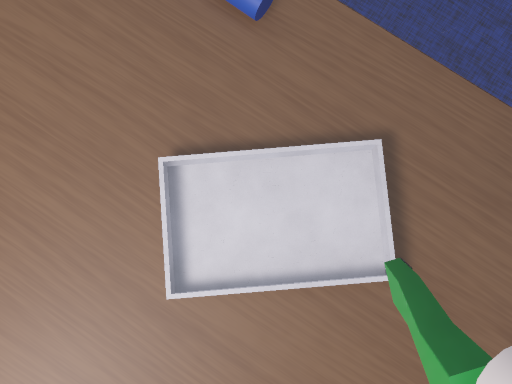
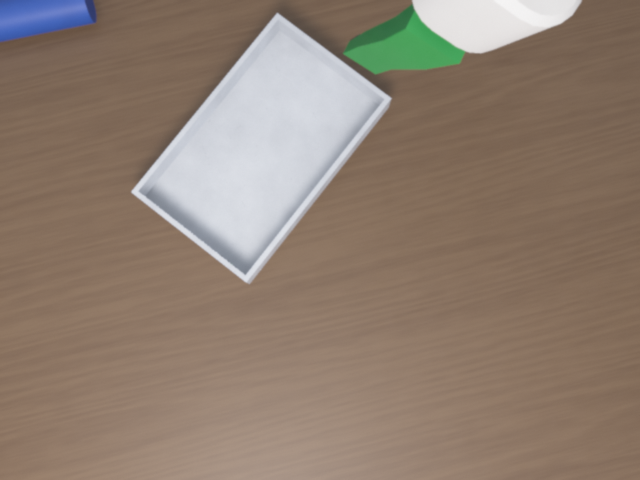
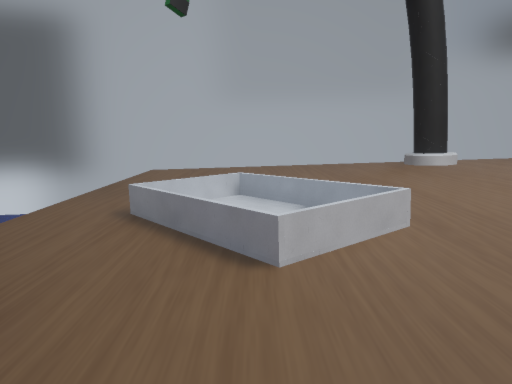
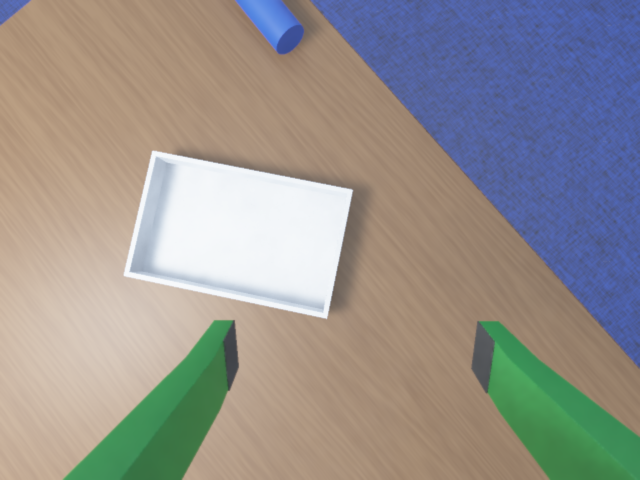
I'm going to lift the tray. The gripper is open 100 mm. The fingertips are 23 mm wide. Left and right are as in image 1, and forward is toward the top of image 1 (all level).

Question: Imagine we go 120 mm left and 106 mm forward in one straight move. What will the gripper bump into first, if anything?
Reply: Nothing
